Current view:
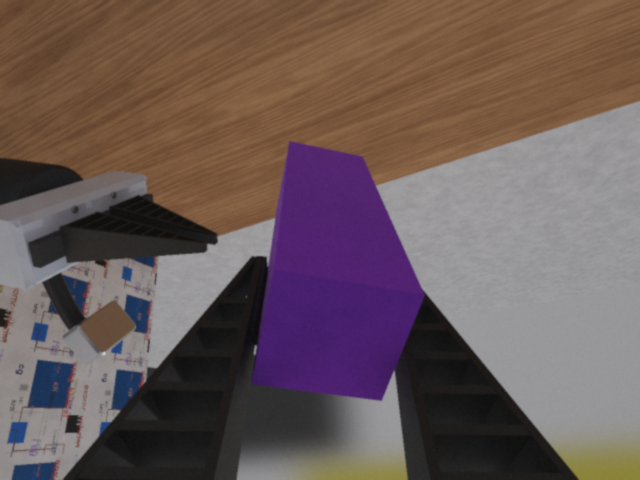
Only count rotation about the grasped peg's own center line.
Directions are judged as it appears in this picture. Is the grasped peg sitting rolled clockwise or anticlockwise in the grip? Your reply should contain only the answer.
Clockwise
